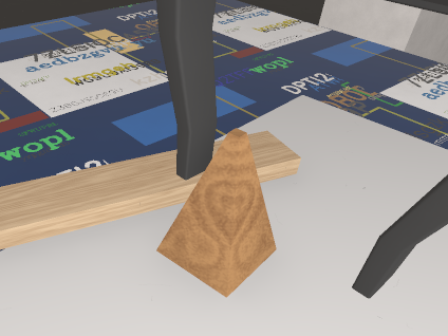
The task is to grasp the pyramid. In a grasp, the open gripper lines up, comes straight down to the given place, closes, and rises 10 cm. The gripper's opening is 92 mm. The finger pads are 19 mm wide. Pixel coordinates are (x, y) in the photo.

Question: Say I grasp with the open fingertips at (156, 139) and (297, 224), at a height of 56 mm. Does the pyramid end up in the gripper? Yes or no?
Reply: Yes
